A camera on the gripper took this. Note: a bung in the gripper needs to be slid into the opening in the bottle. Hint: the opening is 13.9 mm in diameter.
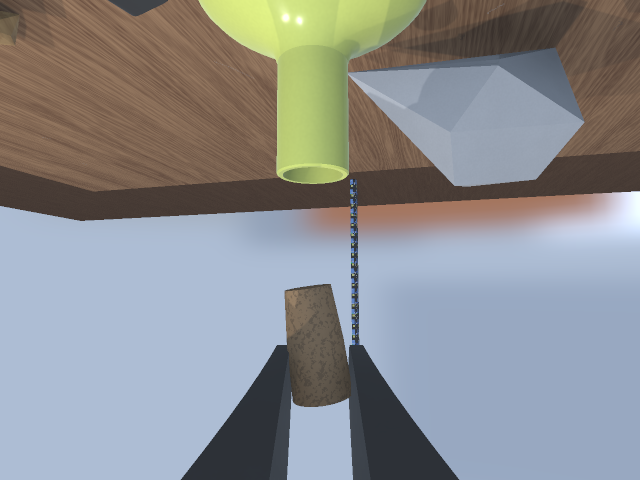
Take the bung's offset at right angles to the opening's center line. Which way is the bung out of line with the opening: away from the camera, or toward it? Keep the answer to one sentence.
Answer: It is out of line away from the camera.
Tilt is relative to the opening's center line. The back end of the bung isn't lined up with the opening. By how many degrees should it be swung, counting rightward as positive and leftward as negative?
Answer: -8.0°
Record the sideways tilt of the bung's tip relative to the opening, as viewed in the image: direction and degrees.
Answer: Left, 8.0°
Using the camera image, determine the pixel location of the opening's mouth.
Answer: (312, 175)
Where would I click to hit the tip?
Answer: (307, 287)
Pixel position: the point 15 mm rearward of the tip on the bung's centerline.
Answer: (316, 349)
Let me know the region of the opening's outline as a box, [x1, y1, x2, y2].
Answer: [282, 167, 342, 182]
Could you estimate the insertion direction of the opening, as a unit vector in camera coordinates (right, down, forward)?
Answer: [0.00, -0.99, 0.11]
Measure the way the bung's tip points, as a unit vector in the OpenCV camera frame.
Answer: [-0.14, -0.99, 0.05]
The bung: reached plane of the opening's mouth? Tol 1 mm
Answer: No
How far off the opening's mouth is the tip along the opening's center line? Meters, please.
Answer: 0.0258 m
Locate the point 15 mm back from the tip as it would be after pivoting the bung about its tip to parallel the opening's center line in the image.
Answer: (307, 350)
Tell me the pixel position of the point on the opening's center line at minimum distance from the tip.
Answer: (313, 287)
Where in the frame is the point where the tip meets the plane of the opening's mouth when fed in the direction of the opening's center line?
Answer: (307, 183)
